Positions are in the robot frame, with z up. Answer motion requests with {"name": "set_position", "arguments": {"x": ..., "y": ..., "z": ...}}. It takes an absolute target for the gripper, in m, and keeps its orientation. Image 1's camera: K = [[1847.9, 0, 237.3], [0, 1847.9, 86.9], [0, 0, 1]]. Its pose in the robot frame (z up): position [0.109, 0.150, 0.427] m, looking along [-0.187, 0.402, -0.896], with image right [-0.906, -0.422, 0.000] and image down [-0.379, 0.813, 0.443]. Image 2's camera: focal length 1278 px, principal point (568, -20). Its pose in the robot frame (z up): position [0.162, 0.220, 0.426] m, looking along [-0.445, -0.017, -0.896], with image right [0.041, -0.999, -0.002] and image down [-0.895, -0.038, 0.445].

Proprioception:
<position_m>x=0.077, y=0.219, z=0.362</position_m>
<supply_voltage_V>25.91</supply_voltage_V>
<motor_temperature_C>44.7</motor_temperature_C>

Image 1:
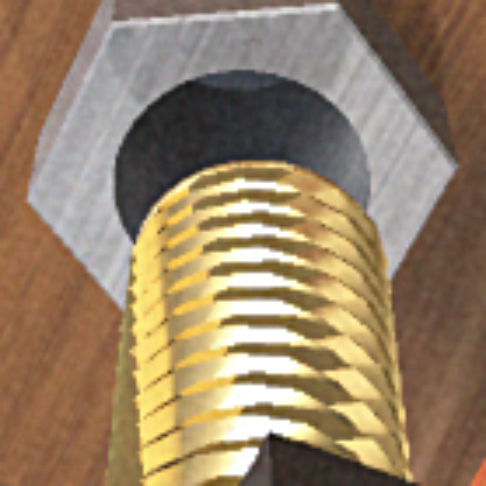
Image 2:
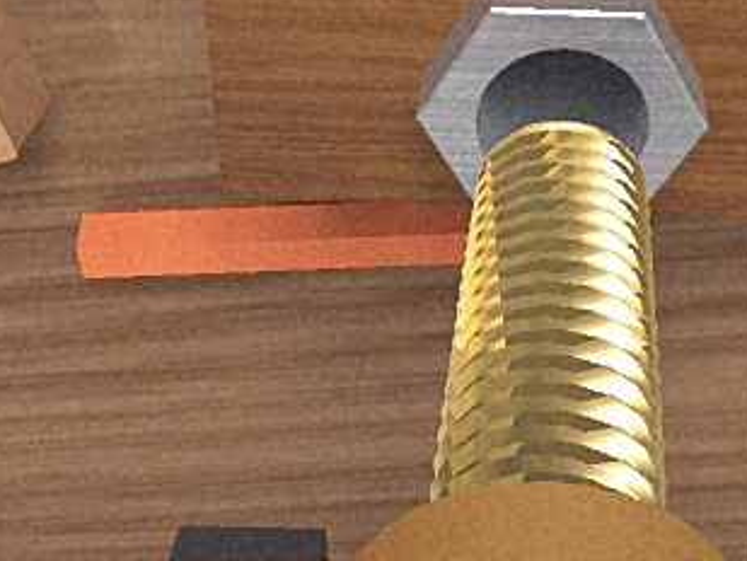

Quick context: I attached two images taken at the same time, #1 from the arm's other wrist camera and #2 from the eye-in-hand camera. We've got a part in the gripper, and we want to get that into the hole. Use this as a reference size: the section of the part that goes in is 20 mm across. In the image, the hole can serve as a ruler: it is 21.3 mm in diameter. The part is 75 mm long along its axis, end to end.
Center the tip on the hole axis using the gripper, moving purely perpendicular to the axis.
{"name": "set_position", "arguments": {"x": 0.078, "y": 0.219, "z": 0.362}}
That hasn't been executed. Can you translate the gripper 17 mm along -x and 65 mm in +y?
{"name": "set_position", "arguments": {"x": 0.060, "y": 0.284, "z": 0.362}}
